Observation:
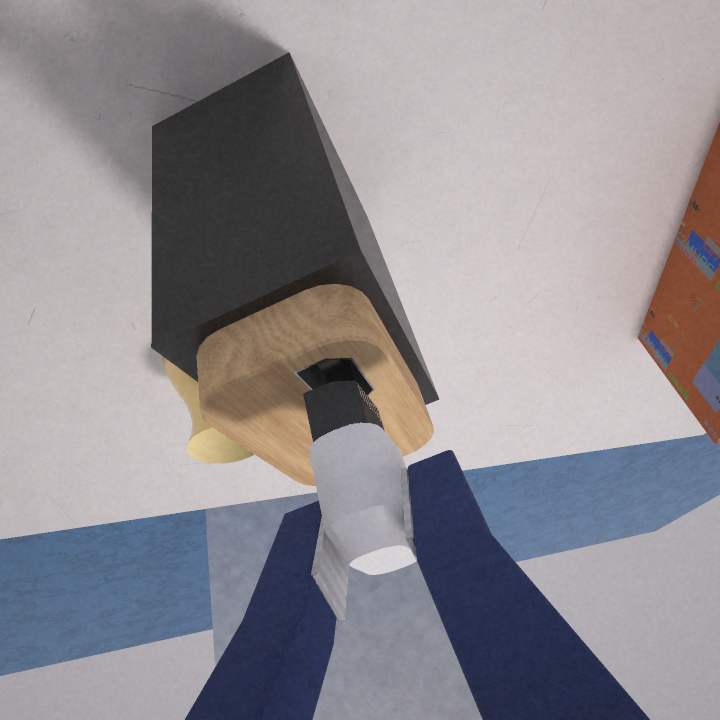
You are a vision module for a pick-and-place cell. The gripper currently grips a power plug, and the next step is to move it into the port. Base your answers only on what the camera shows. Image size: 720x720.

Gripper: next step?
It's lined up and straight, so push it straight in.
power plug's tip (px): (345, 403)
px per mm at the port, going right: 4.4
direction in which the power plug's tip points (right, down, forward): [-0.24, -0.78, 0.58]
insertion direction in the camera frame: [-0.24, -0.78, 0.58]
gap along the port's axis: 5.3 mm
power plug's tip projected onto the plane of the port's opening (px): (339, 384)
